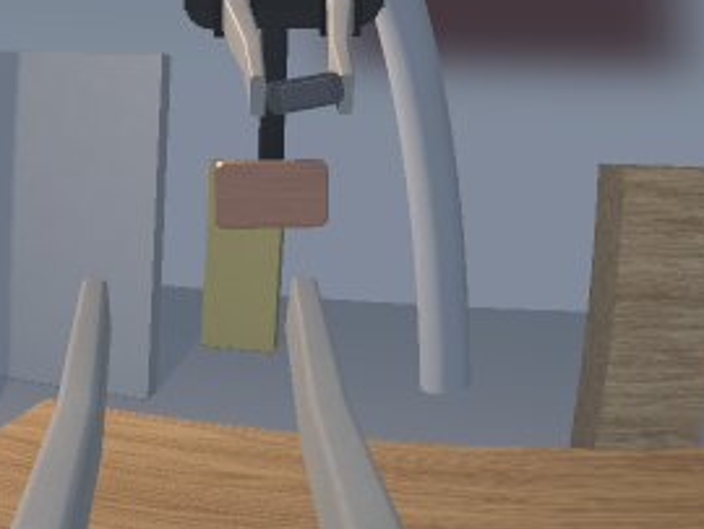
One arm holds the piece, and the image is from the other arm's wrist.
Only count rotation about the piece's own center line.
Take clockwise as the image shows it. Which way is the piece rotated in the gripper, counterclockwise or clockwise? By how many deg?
Counterclockwise, 10 deg
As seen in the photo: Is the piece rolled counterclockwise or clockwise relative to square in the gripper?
Counterclockwise
